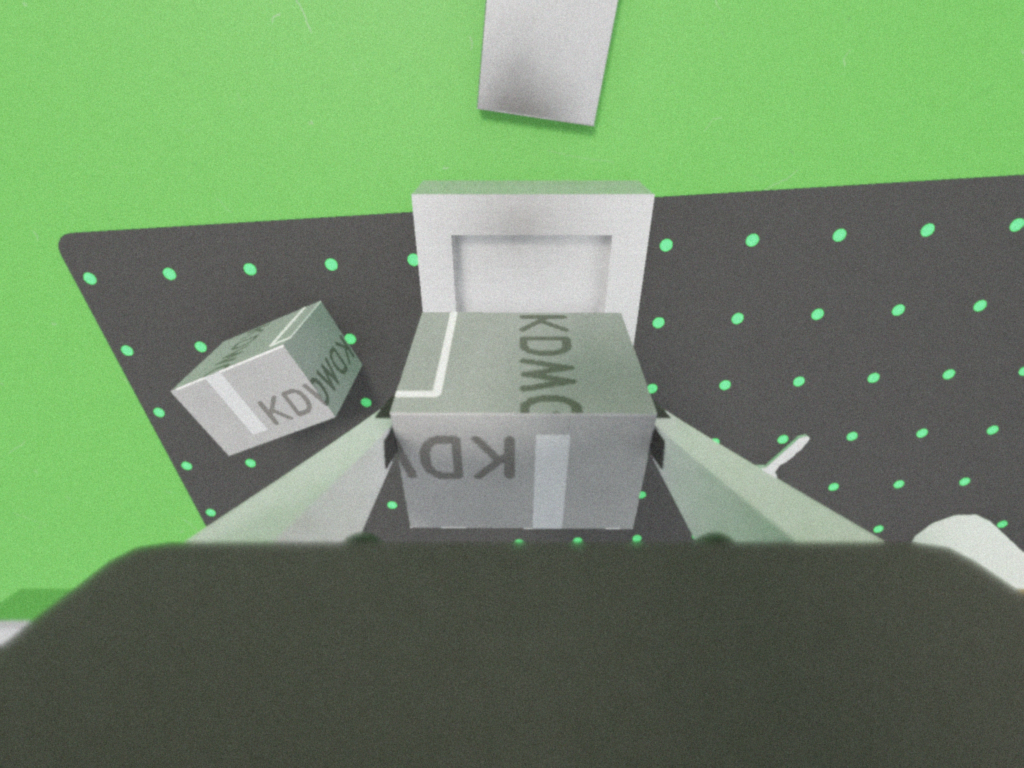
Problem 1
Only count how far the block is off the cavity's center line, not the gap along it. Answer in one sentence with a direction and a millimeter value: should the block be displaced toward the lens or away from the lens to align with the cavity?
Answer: It should be displaced 2 mm toward the lens.
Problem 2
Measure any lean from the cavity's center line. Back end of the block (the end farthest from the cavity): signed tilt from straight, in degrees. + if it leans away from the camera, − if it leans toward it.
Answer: 3.9°
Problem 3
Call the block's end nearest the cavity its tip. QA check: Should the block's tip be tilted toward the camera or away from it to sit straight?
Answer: The tip should be tilted 3.9° away from the camera.
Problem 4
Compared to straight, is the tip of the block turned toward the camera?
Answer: Yes
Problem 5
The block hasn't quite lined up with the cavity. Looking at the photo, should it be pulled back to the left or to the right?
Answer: It should be pulled back to the right.
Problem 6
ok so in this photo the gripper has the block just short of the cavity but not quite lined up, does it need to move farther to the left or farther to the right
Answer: farther to the right
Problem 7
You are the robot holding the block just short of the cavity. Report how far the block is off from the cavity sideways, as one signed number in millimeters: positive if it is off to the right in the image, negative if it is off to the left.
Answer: -5 mm
